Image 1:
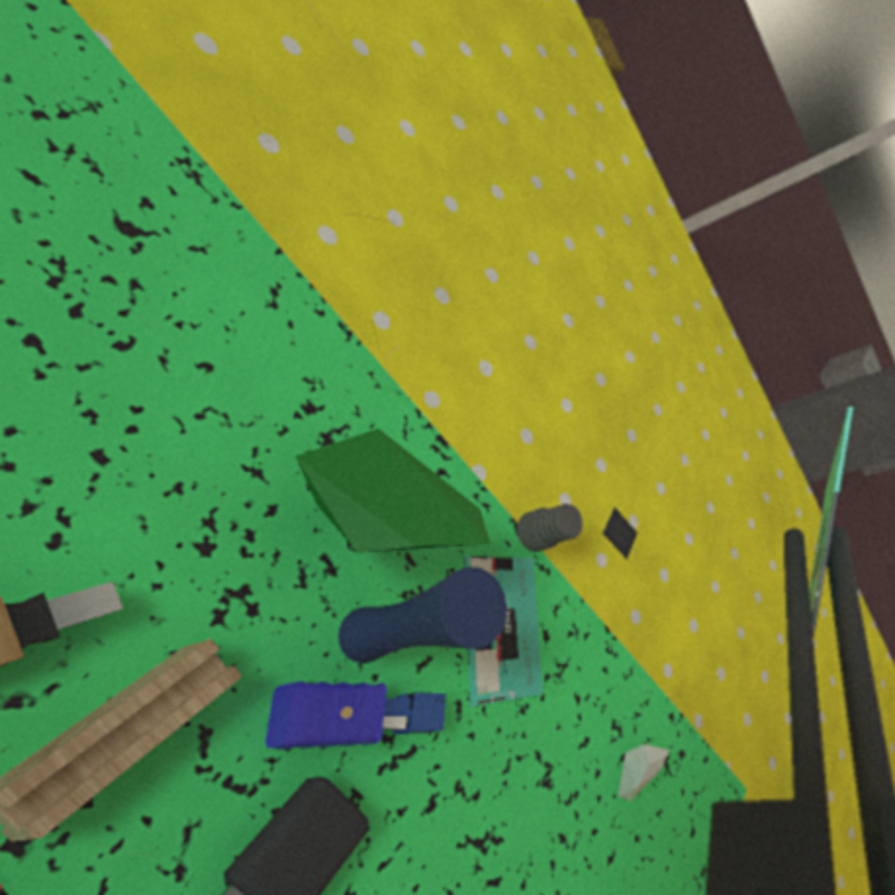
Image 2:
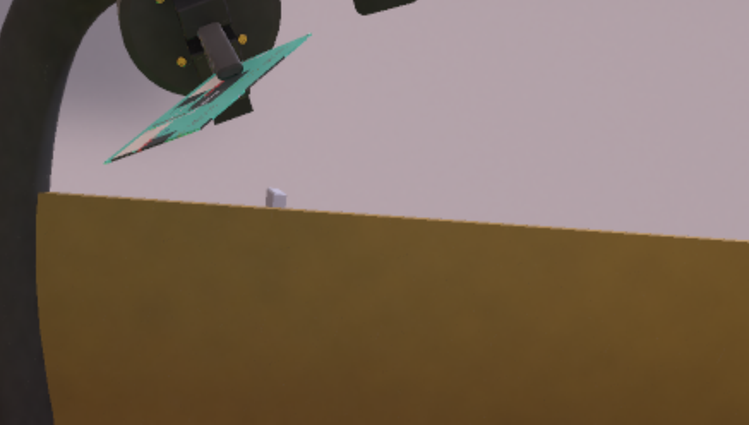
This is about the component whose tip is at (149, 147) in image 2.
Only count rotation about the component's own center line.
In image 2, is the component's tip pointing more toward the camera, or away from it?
Toward

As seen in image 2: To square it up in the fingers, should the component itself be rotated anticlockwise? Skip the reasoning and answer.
No
